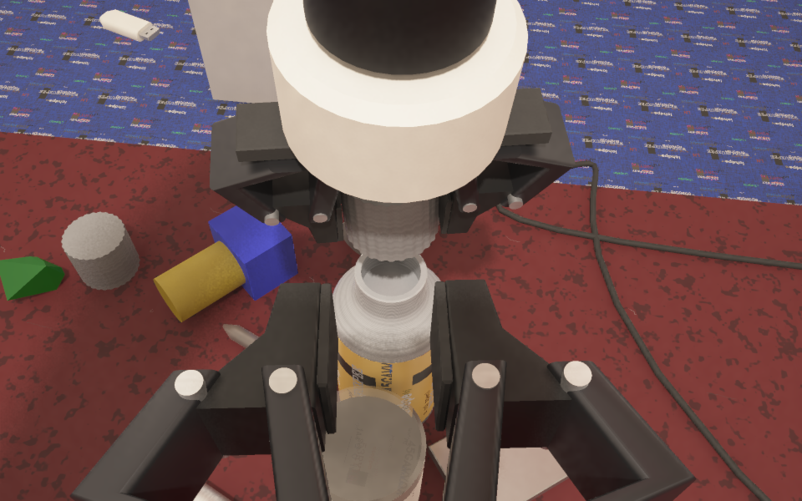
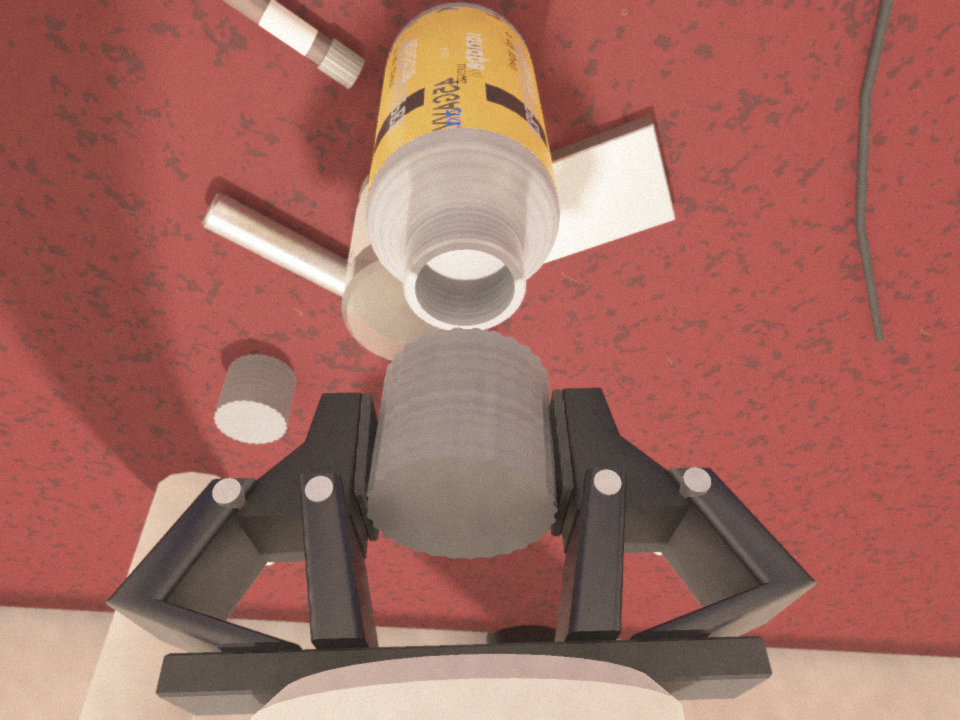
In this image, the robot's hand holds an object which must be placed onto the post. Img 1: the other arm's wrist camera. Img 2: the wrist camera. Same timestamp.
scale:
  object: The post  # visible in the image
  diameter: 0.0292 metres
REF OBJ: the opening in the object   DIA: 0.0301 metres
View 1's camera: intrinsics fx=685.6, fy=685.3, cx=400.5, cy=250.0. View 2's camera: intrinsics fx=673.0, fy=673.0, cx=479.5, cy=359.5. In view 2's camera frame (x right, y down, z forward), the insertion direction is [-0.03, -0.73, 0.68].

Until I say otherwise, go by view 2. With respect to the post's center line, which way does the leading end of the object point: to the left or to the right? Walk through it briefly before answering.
Leading end at (467, 386)
20 mm back along its center line: (463, 466)
If it were straight, that would be at (469, 467)
The difference has a component of 5.9 px to the left
At about 5.34 px/mm, that's 5.9 / 5.34 = 1.1 mm
Its back end leans asin(1.1 / 20) = 3° that way, so its leading end points to the right
So: Right
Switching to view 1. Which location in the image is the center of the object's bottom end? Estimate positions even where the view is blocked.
(392, 223)
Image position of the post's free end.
(391, 270)
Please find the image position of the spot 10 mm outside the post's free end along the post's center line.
(391, 256)
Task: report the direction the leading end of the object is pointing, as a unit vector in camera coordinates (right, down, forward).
[0.03, 0.60, 0.80]
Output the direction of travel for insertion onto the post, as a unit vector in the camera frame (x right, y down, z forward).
[-0.03, 0.59, 0.81]
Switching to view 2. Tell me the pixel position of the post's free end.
(465, 289)
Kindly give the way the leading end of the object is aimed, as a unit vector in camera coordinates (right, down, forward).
[0.02, -0.72, 0.69]
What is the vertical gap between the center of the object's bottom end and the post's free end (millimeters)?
30.3
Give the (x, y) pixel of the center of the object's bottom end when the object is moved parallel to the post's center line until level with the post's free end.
(464, 290)
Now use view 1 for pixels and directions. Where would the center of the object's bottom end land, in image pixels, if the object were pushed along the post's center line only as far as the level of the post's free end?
(390, 271)
